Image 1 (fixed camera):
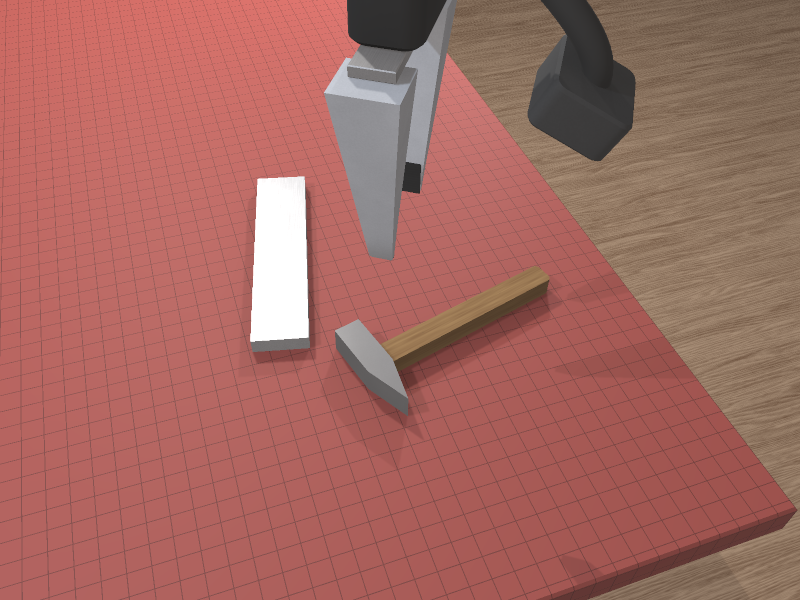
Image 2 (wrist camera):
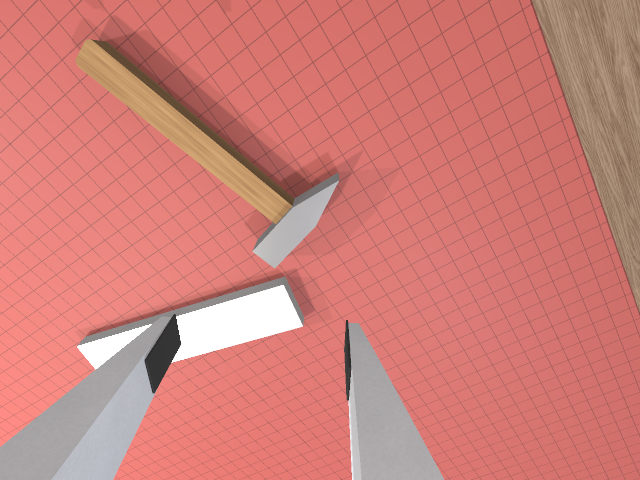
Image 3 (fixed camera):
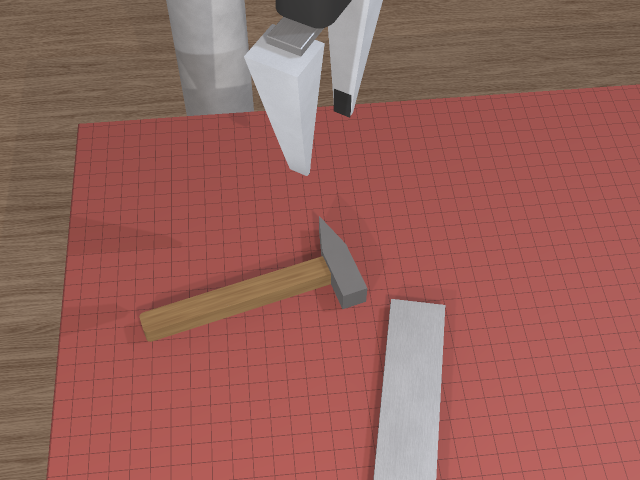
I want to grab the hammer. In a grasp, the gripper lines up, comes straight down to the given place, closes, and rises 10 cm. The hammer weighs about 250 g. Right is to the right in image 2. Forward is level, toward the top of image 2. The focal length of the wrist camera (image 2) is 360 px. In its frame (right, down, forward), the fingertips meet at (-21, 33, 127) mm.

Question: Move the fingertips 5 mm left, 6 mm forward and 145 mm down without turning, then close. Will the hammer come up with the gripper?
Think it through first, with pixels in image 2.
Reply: Open fingertips: (248, 189) and (331, 191)
Their height above the table: 8 mm
Way in: a finger hits the hammer at (332, 193).
Answer: No
